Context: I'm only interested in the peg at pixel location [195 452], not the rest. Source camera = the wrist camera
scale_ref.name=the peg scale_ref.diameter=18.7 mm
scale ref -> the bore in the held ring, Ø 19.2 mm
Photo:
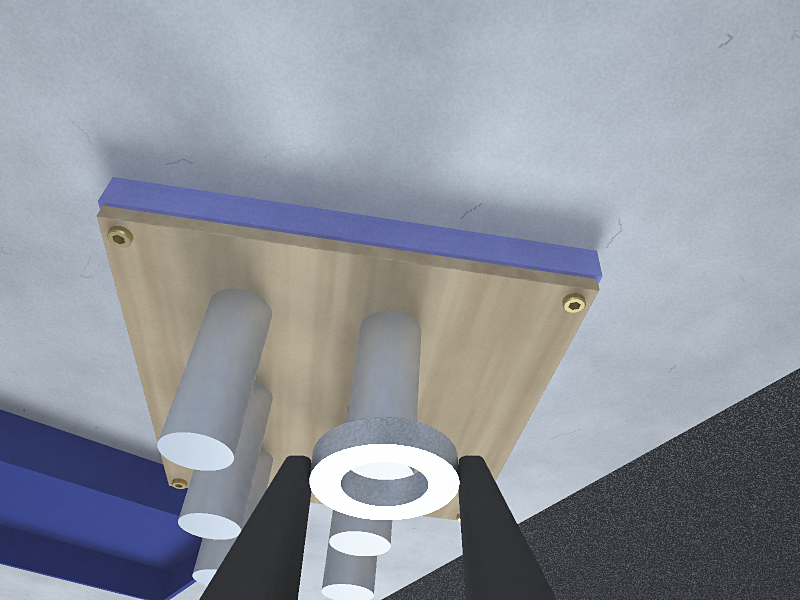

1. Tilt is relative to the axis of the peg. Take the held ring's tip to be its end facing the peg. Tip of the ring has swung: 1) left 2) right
1

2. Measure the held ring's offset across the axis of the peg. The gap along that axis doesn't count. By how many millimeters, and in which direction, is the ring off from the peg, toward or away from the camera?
22 mm toward the camera

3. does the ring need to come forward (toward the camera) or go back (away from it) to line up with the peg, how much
back, 22 mm

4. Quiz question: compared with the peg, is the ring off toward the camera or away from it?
Toward it

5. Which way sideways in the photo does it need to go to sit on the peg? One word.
left

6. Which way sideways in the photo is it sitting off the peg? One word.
right

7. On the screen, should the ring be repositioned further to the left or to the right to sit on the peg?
It should be repositioned further to the left.

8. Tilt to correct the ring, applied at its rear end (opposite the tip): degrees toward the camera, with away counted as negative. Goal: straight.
-3°

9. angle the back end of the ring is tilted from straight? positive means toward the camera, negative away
+3°
